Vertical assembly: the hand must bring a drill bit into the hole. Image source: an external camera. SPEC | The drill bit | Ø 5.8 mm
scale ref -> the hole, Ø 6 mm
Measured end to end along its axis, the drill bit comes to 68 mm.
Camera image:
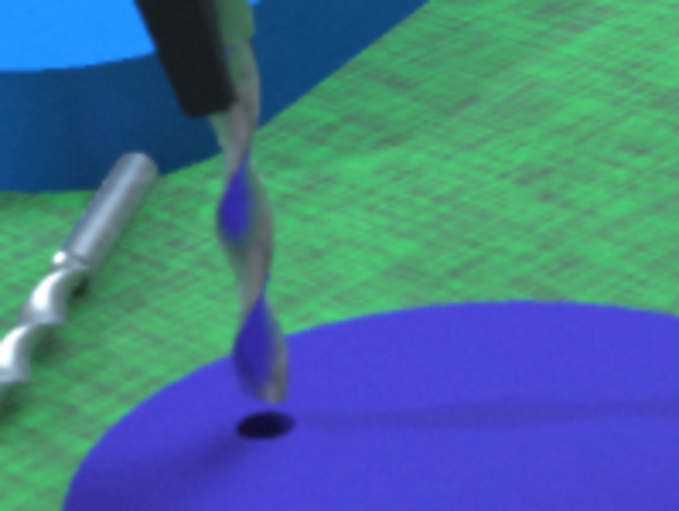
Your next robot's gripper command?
It's lined up and straight, so push it straight in.
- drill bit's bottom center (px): (263, 393)
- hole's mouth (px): (265, 425)
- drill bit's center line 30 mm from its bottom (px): (231, 110)
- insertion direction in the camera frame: [0.11, 0.95, 0.30]
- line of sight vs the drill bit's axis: 63°
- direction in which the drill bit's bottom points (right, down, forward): [0.11, 0.95, 0.31]
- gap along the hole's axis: 3.4 mm
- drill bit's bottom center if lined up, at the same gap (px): (262, 393)
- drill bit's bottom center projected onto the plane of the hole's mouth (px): (266, 425)
